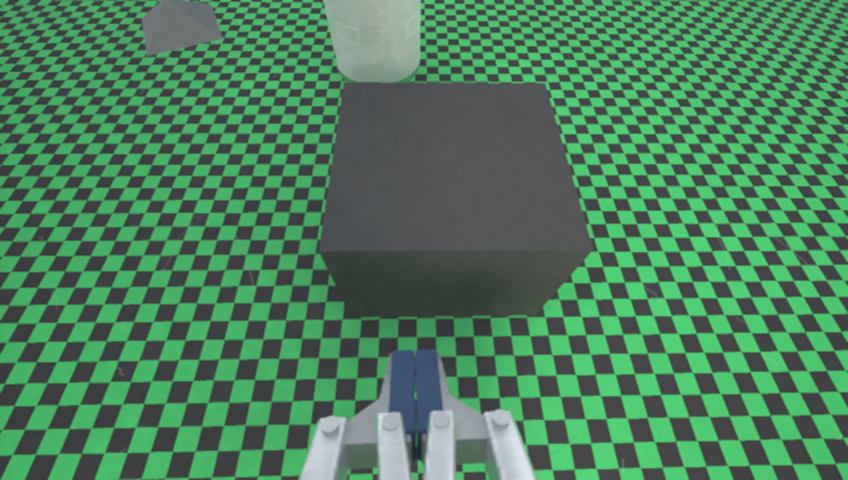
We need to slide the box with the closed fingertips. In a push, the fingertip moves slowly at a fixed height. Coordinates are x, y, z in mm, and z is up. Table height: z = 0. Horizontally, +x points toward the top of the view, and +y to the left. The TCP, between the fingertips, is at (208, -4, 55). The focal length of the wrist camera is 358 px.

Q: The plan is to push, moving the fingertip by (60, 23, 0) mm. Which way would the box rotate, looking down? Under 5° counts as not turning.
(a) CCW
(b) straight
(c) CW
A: c

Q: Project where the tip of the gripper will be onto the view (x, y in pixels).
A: (360, 212)

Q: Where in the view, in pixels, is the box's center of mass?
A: (444, 204)
